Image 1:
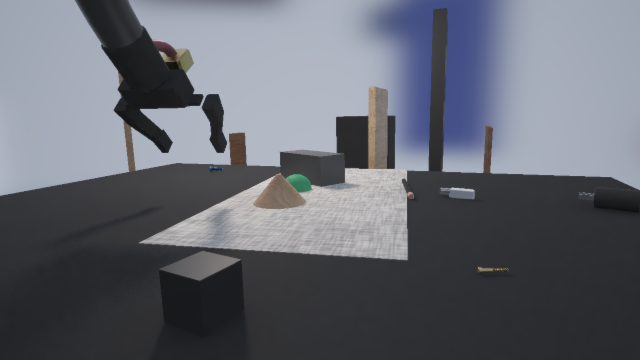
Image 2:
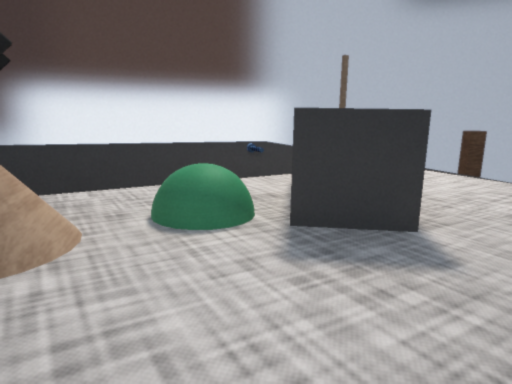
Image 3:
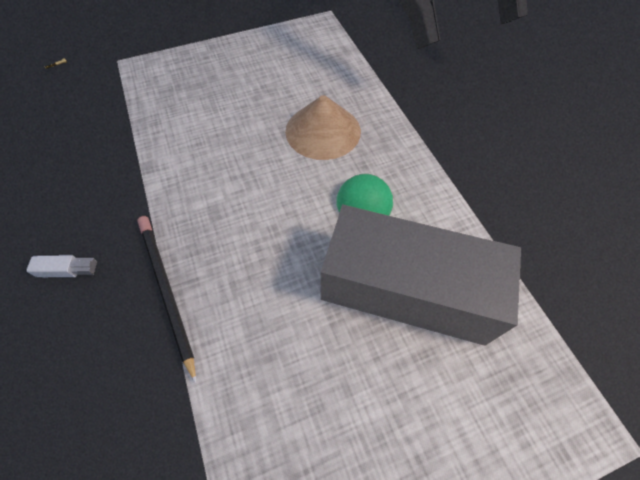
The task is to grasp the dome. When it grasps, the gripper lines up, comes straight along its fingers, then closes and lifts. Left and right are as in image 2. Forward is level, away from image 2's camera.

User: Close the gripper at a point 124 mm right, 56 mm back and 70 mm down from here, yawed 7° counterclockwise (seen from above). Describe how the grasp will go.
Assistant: A finger hits the dome on the way in.
